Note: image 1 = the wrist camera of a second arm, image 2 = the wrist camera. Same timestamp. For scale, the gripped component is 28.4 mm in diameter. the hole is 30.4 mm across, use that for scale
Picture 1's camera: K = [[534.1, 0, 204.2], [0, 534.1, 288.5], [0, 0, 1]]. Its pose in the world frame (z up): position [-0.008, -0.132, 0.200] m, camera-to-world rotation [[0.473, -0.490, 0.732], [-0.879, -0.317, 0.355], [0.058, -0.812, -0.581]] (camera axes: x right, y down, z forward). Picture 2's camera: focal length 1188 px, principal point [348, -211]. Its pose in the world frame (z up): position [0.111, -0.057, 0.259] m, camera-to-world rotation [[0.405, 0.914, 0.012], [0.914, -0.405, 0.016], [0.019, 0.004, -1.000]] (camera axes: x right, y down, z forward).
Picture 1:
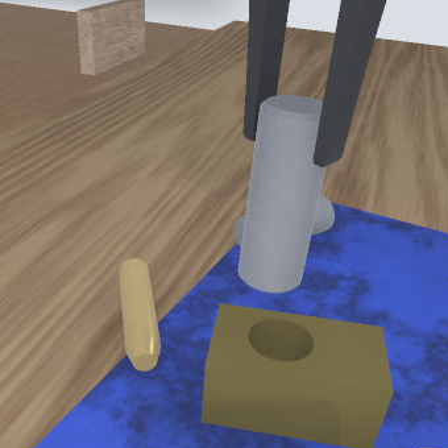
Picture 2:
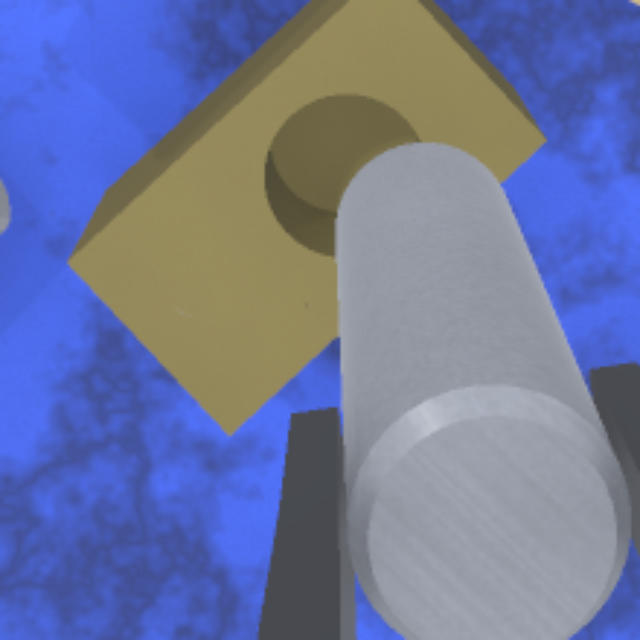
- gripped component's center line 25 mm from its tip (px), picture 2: [438, 296]
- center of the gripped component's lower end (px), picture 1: [269, 277]
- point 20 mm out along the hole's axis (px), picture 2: [348, 215]
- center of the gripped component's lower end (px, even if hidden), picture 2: [423, 224]
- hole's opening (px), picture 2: [346, 176]
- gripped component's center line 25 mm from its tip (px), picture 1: [277, 227]
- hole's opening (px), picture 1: [280, 339]
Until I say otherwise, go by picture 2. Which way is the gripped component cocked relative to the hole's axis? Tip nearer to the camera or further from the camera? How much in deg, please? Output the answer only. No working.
2° nearer
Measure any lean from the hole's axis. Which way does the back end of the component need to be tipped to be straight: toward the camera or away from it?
The back end needs to be tipped toward the camera.
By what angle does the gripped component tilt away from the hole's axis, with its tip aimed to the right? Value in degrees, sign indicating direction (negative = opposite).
0
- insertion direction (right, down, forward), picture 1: [-0.06, 0.81, 0.58]
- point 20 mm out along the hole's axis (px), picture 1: [287, 304]
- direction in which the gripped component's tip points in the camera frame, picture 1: [-0.08, 0.83, 0.56]
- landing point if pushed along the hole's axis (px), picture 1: [261, 326]
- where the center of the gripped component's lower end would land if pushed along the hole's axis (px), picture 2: [410, 168]
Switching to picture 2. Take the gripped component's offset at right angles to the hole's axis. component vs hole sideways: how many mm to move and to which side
12.0 mm, left
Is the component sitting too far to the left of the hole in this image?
No
